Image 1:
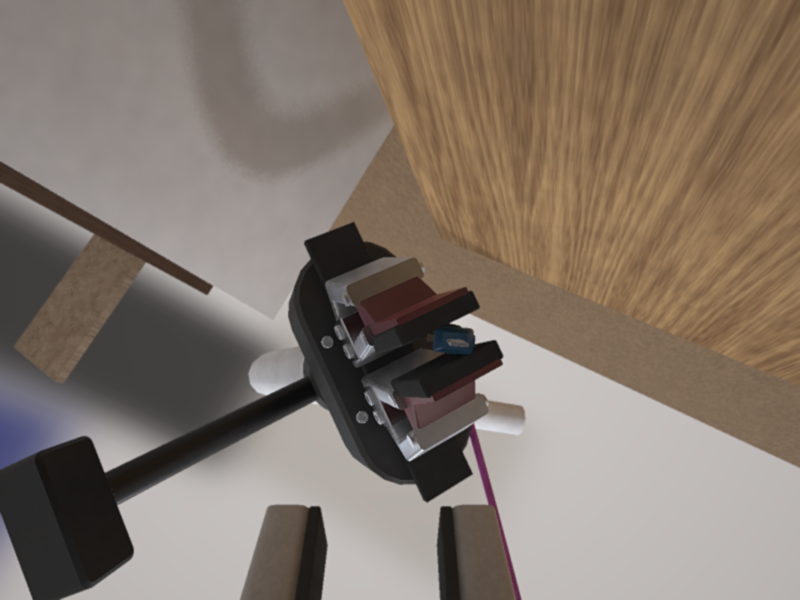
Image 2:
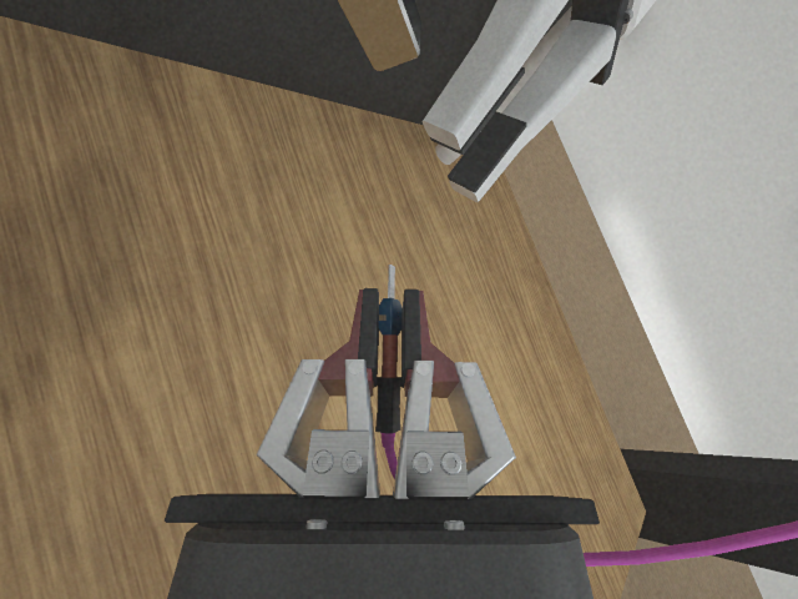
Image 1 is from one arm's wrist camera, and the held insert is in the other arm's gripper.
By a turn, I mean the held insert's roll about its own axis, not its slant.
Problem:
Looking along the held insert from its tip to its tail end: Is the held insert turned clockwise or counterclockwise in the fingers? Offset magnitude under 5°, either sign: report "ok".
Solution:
clockwise

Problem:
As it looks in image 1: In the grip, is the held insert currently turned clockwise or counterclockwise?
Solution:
clockwise

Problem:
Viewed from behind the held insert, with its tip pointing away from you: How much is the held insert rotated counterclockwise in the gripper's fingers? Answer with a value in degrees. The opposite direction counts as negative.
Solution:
+30

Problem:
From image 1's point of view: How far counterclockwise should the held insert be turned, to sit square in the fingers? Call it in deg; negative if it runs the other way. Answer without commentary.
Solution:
+30
